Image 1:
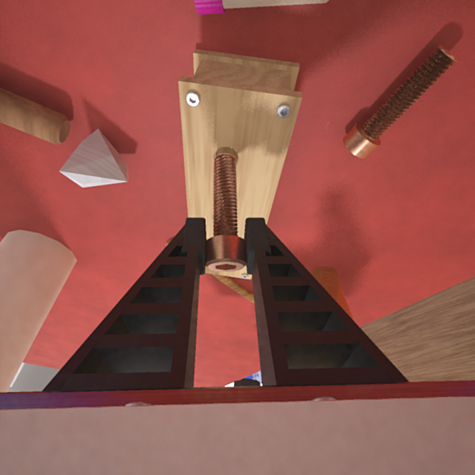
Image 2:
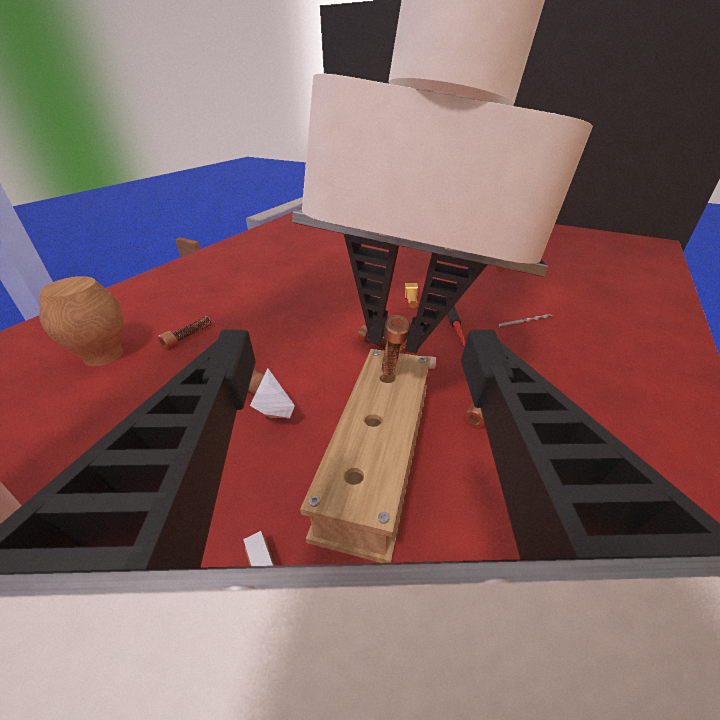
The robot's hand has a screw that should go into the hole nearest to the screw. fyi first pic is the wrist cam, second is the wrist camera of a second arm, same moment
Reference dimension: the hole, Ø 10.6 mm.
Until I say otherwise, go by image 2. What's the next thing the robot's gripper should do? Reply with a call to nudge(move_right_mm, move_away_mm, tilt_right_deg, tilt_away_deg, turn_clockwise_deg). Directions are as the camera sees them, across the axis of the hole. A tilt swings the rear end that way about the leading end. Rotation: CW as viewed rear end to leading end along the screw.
nudge(-0.2, -2.6, -6, 16, 0)
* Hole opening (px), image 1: (226, 157)
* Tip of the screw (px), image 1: (224, 159)
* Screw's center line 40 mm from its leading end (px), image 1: (225, 244)
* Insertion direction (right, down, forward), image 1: [0.12, -0.78, 0.61]
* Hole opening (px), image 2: (387, 377)
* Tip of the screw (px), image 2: (388, 370)
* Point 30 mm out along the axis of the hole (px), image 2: (388, 342)
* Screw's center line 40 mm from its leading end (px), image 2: (395, 333)
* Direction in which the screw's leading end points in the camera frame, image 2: [-0.08, 0.60, 0.79]
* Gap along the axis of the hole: 5 mm
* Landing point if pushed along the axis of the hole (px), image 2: (388, 375)
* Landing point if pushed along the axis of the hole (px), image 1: (226, 153)

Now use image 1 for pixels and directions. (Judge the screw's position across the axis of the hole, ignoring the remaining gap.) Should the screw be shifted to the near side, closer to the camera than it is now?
No

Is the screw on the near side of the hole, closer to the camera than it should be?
Yes
